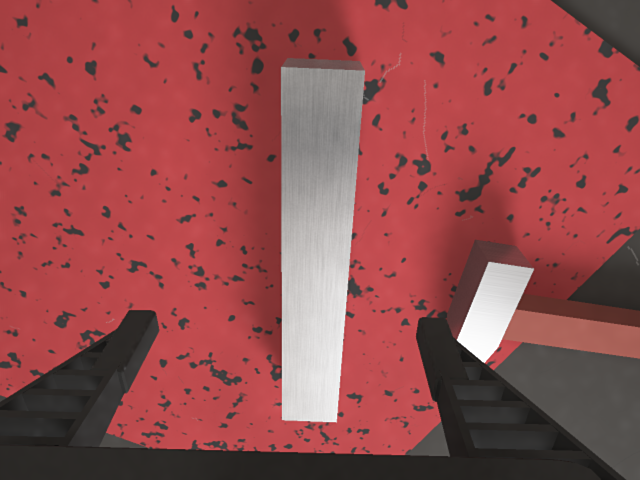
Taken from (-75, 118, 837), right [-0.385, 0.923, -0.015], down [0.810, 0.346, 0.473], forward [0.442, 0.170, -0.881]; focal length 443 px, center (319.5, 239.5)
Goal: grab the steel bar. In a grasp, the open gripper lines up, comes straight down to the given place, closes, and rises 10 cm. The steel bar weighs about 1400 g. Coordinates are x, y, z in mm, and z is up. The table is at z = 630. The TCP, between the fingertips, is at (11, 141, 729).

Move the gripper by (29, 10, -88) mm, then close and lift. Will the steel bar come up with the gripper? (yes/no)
yes
